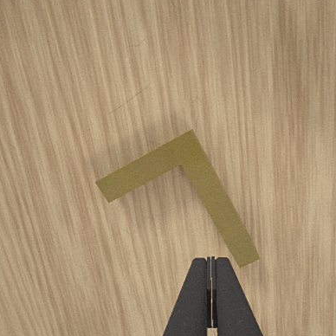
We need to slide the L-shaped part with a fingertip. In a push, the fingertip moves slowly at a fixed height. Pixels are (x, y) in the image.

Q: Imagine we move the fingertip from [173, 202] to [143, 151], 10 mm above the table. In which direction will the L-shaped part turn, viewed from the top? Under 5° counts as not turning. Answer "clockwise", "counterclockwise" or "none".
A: clockwise
